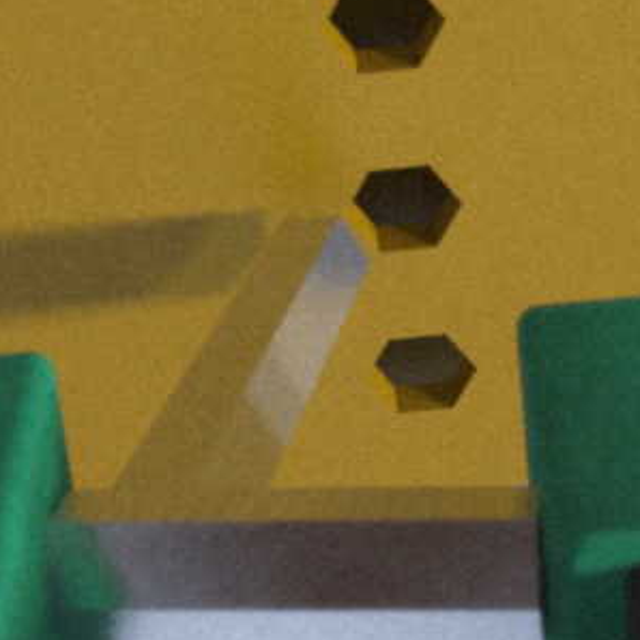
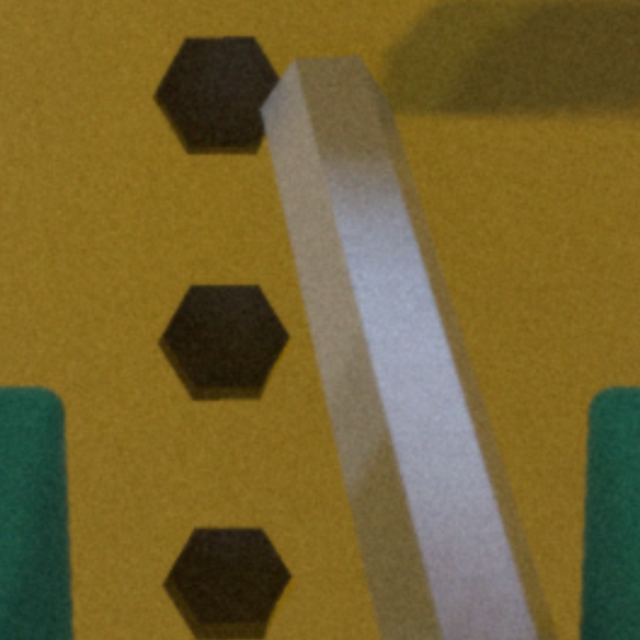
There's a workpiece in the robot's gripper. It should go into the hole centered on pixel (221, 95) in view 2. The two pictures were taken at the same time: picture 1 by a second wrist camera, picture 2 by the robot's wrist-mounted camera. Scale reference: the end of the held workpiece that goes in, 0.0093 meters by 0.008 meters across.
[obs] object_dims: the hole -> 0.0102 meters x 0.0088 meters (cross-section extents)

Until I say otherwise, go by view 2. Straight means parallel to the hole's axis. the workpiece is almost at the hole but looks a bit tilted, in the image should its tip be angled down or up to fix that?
its tip should be angled down.

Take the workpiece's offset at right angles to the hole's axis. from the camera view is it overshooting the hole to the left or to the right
to the right

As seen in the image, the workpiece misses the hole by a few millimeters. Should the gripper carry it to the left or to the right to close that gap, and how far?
To the left, 7.6 mm

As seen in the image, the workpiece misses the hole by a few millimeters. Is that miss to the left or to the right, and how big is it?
To the right, 7.6 mm

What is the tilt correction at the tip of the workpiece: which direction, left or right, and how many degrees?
Right, 8°

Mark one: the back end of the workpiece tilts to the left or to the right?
right
